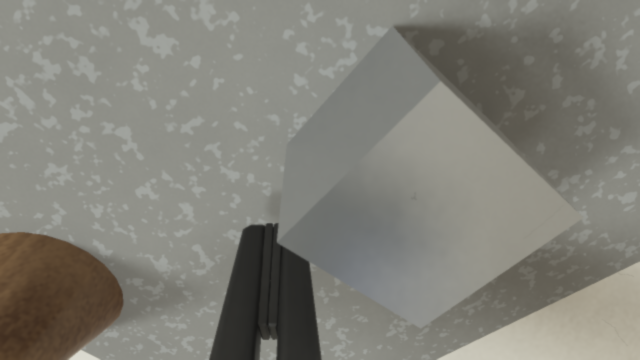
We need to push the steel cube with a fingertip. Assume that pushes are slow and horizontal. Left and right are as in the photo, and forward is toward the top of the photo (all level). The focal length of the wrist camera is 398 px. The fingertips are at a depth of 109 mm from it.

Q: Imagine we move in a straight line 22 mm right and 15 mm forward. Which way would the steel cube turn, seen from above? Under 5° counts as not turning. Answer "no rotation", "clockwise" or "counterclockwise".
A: no rotation

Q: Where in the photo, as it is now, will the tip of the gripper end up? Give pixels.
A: (357, 183)

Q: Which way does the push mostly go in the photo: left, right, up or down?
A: right
